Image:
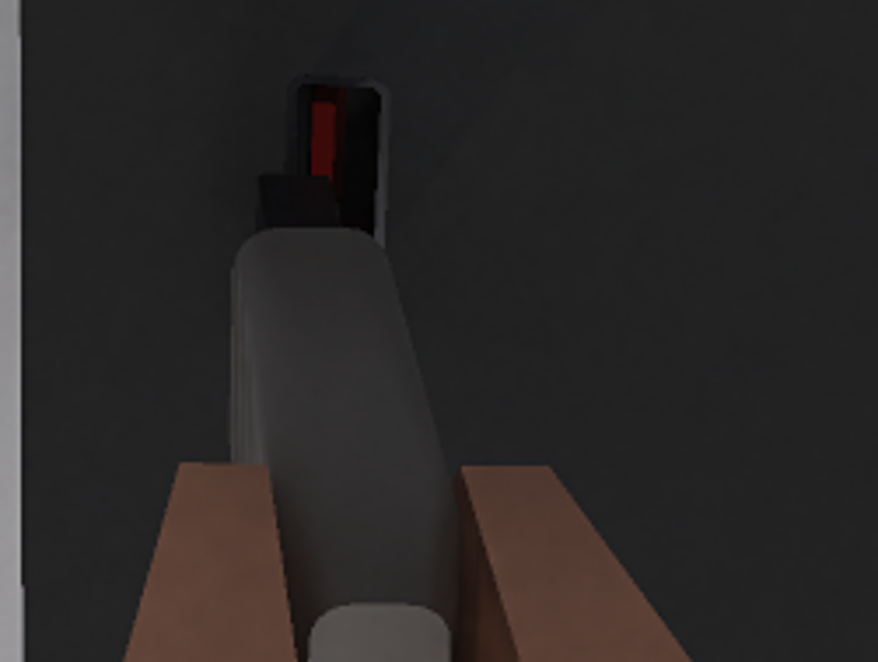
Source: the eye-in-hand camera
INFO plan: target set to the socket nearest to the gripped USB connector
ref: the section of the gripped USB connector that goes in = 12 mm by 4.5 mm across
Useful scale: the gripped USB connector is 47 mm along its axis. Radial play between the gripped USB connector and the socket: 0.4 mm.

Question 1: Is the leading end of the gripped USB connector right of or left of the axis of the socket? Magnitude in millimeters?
Left, 1.6 mm

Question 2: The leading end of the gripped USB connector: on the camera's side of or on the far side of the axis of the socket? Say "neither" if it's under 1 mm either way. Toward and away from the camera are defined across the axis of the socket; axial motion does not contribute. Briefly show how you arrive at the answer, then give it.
Tip at (290, 262), socket at (335, 181)
Gap along the axis ≈ 2.2 mm
Pushed straight in, it lands at (293, 248)
Its miss has a component of 74.5 px away from the camera
Scale that way ≈ 14.76 px/mm
Offset = 74.5 / 14.76 = 5.0 mm
Final answer: Far side
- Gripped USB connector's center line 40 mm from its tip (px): (358, 621)
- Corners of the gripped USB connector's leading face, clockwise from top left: (256, 172), (330, 172), (323, 350), (251, 349)
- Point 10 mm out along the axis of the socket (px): (321, 245)
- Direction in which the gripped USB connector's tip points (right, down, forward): [0.01, -0.31, 0.95]
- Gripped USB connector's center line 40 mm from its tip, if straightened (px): (209, 608)
